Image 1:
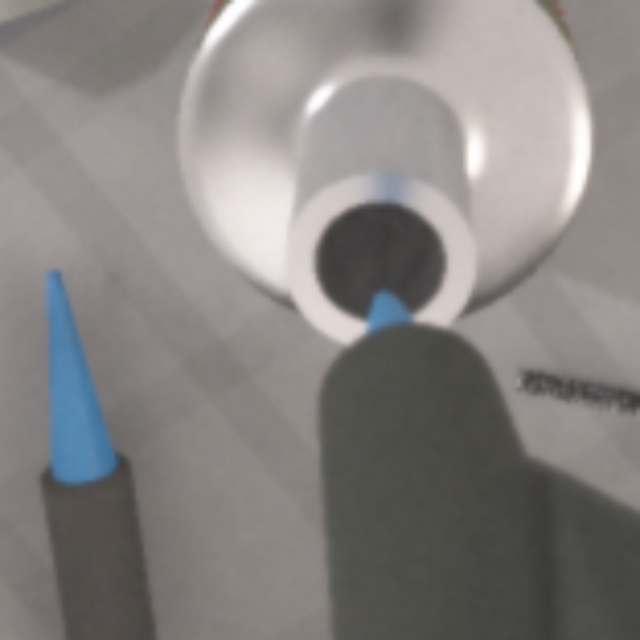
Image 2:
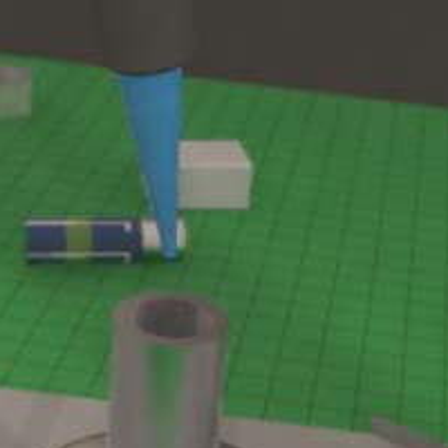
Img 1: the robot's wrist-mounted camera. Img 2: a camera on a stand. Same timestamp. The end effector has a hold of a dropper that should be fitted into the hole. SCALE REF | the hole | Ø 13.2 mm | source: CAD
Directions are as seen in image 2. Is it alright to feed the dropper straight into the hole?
Not yet. Swing the dropper's back end 9° right and 5° to the far side, pivoting on its tip. Then slide it straight in.
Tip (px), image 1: [384, 301]
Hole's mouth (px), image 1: [380, 263]
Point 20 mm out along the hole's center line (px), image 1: [377, 350]
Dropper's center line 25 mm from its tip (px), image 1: [402, 379]
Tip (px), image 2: [170, 254]
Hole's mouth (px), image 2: [171, 318]
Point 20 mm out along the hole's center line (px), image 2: [180, 203]
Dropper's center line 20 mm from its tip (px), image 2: [156, 137]
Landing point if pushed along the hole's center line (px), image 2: [165, 318]
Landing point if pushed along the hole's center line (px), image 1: [386, 255]

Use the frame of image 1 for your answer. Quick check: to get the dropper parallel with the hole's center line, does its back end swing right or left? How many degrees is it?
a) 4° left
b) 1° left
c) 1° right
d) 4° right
a

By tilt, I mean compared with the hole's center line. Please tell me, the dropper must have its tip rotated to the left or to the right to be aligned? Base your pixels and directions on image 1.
To the right.
